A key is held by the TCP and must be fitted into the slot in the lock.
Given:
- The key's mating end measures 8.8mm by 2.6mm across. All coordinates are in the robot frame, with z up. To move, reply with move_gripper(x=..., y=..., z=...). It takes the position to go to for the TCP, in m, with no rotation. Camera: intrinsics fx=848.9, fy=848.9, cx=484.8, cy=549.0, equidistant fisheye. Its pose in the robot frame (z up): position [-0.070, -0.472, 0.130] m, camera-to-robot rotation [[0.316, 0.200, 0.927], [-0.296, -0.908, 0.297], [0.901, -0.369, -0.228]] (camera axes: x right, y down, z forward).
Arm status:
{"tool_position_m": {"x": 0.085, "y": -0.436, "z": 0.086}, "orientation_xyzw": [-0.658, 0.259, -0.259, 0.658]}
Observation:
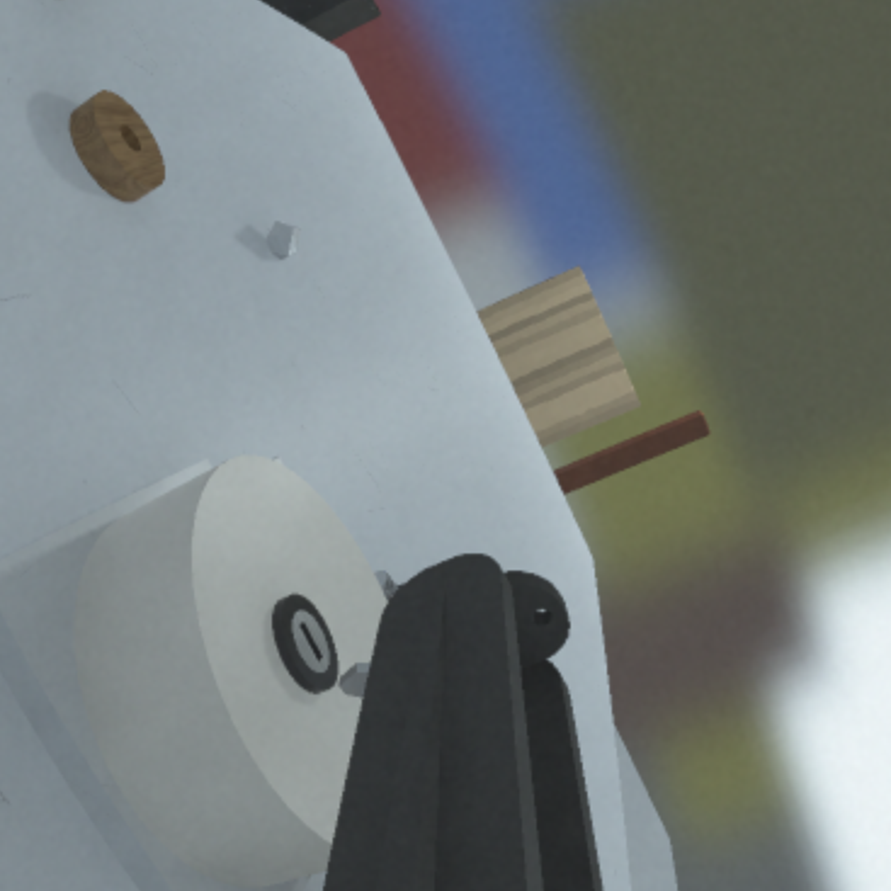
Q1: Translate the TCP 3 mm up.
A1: move_gripper(x=0.085, y=-0.436, z=0.089)

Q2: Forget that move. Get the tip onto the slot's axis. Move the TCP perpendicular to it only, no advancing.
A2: move_gripper(x=0.098, y=-0.421, z=0.086)

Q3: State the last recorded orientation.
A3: [-0.658, 0.259, -0.259, 0.658]
